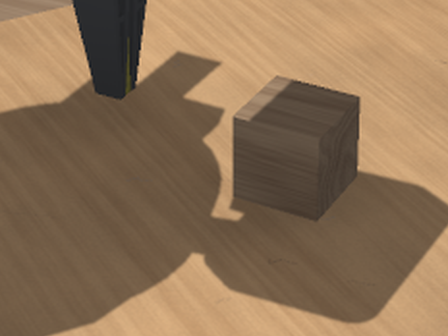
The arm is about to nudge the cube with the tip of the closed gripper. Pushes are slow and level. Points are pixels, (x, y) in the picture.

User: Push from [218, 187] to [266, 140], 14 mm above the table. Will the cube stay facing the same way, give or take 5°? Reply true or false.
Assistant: false
